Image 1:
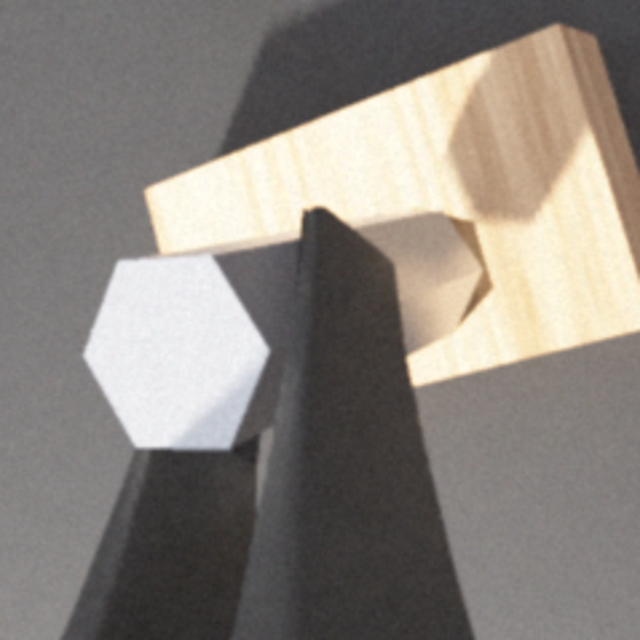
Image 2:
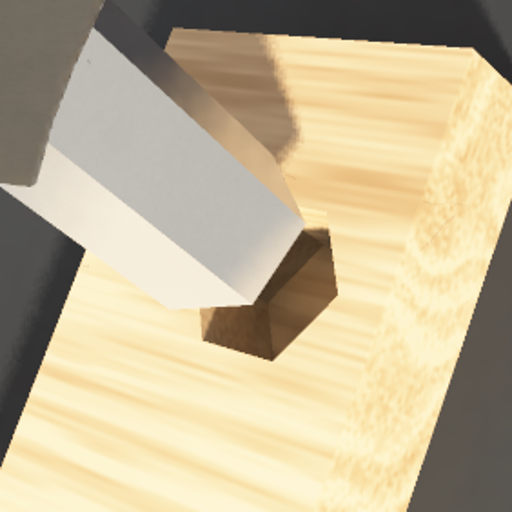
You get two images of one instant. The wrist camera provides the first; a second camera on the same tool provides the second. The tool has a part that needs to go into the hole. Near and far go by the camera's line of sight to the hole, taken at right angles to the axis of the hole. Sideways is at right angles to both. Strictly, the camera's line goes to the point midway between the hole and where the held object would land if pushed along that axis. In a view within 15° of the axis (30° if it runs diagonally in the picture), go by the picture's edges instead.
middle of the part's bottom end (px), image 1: [415, 273]
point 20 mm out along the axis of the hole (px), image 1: [385, 279]
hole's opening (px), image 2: [263, 277]
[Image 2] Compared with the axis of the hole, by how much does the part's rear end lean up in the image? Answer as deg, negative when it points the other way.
5
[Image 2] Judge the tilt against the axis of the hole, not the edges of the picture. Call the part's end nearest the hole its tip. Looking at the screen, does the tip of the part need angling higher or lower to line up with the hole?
Higher
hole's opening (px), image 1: [432, 270]
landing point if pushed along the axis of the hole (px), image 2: [269, 261]
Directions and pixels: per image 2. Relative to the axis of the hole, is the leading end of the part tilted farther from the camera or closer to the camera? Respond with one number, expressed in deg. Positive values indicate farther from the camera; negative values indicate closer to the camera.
2
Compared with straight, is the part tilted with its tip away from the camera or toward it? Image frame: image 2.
It's tilted with its tip away from the camera.
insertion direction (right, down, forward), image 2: [0.67, 0.39, 0.63]
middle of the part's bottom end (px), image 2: [221, 232]
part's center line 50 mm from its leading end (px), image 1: [295, 312]
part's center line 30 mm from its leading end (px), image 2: [106, 136]
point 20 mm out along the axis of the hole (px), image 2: [185, 230]
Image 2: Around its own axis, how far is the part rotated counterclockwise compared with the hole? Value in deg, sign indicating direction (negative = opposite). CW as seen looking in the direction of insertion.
17
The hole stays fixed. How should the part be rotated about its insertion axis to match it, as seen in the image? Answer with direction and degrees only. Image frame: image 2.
clockwise 17 degrees
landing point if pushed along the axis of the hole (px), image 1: [443, 267]
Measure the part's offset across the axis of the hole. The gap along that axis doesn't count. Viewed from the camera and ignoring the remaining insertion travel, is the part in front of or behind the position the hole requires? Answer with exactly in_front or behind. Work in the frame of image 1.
in_front
